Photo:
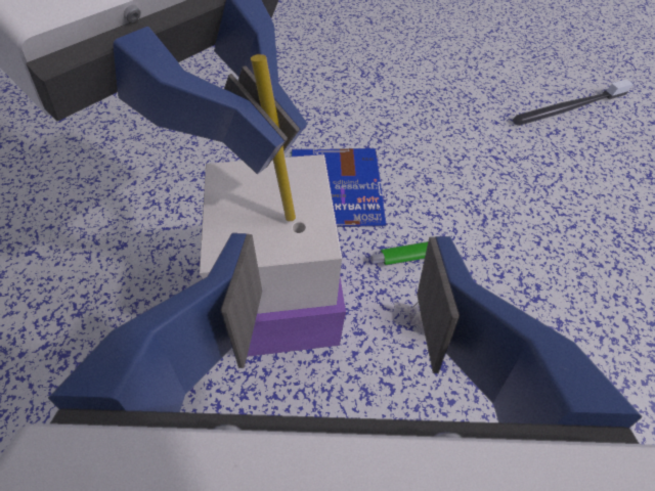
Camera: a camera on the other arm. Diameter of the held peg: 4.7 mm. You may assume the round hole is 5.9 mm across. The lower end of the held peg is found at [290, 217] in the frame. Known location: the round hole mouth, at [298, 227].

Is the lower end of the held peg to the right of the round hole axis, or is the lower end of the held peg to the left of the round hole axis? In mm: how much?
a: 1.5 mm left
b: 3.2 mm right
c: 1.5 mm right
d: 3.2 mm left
d
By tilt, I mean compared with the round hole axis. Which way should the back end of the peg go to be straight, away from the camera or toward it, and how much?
Toward the camera, 9 degrees.
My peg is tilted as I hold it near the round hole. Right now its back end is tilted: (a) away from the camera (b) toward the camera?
a
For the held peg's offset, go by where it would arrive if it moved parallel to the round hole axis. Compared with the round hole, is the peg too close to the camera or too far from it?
Too far
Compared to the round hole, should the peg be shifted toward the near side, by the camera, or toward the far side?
Toward the near side, 3.6 mm.
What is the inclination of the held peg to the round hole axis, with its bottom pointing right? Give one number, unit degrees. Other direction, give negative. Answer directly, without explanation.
4
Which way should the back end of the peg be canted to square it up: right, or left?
It should be canted right.
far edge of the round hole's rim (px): [298, 222]
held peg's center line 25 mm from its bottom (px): [281, 173]
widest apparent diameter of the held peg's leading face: 11 px
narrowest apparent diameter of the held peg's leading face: 7 px
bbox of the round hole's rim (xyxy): [292, 221, 305, 232]
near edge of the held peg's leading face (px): [290, 221]
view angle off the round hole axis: 34°
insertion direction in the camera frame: [-0.02, 0.52, 0.85]
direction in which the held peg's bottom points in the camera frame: [0.06, 0.64, 0.76]
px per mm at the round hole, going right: 2.2
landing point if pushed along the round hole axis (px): [291, 221]
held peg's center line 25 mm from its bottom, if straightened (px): [286, 180]
